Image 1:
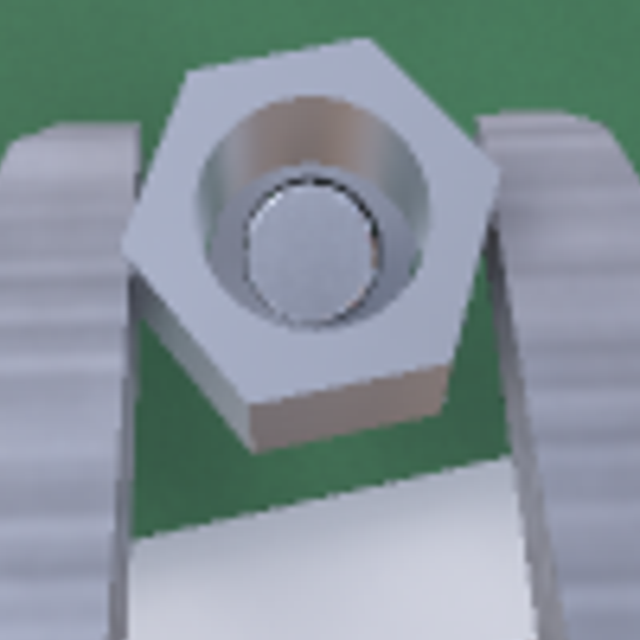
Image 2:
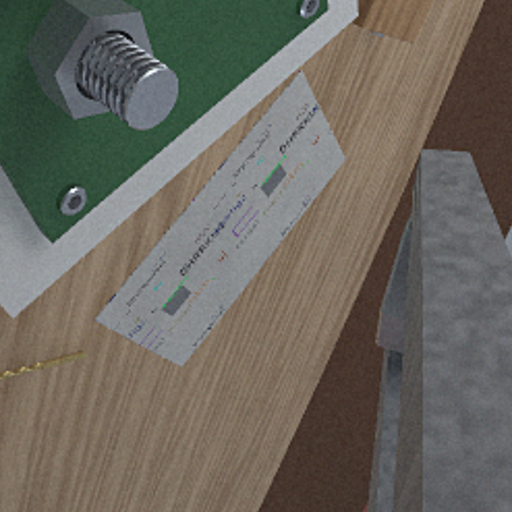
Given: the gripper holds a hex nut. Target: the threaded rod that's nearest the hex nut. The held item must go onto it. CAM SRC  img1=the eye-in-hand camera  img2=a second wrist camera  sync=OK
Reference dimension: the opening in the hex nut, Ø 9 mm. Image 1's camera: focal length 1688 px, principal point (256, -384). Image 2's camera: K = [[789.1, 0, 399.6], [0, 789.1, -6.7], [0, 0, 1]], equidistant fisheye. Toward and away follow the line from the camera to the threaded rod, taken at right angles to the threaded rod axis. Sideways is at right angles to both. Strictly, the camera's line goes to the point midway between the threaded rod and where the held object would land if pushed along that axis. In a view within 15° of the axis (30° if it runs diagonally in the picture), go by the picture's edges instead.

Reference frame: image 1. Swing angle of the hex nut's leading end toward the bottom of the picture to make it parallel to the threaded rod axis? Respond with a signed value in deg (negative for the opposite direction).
-21
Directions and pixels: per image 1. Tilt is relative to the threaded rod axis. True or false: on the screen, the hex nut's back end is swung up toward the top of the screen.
True
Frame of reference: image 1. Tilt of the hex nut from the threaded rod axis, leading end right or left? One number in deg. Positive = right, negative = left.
-1
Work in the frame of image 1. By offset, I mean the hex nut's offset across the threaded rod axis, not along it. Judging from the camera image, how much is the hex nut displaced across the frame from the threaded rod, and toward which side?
0.6 mm toward the right
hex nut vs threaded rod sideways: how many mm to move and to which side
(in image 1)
0.6 mm, left
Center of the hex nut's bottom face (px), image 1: (311, 270)
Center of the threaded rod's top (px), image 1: (309, 253)
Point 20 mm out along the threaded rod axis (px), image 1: (302, 262)
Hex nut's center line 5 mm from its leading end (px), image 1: (312, 225)
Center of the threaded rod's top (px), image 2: (153, 100)
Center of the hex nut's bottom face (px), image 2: (397, 267)
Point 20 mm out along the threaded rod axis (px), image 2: (288, 193)
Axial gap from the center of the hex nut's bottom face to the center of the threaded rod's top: 33.0 mm
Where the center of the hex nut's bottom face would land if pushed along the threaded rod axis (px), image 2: (154, 104)
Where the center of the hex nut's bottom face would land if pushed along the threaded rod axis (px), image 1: (320, 252)
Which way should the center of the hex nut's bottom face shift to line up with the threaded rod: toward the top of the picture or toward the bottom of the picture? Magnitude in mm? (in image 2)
0.3 mm up
